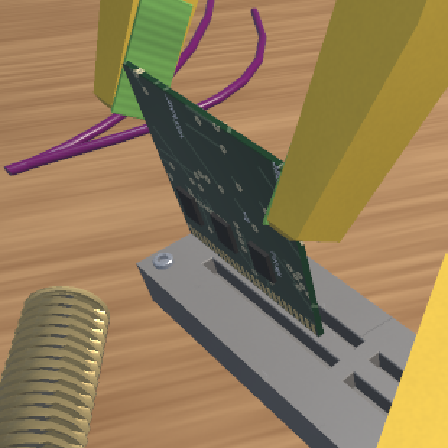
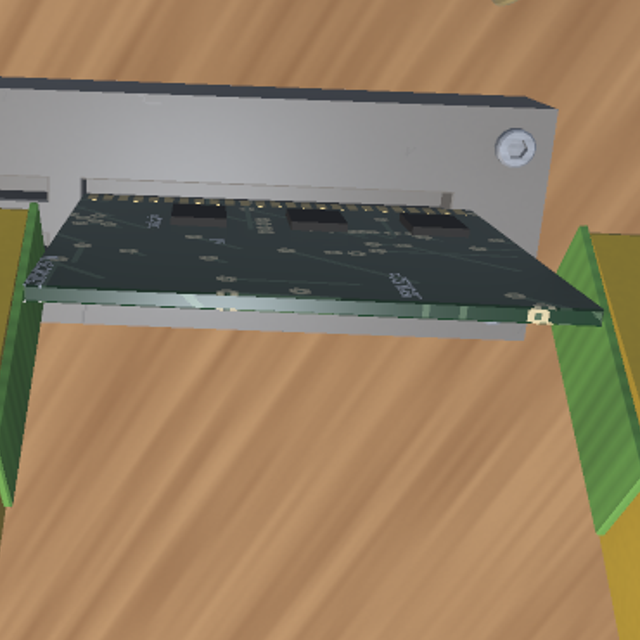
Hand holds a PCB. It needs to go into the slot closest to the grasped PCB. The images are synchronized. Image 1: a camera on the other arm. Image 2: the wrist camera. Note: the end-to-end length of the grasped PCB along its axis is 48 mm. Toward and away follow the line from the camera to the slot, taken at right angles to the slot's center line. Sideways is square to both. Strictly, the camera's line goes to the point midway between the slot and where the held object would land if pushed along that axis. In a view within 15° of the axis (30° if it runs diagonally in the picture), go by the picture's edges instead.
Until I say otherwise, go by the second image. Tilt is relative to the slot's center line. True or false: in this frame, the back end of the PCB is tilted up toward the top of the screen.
True
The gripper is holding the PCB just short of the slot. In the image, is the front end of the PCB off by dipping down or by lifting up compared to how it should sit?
down
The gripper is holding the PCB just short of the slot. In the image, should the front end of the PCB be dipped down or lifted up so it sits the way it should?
up
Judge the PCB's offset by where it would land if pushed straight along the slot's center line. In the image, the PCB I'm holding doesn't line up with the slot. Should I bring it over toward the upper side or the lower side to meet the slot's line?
lower
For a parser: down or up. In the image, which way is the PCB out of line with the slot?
up
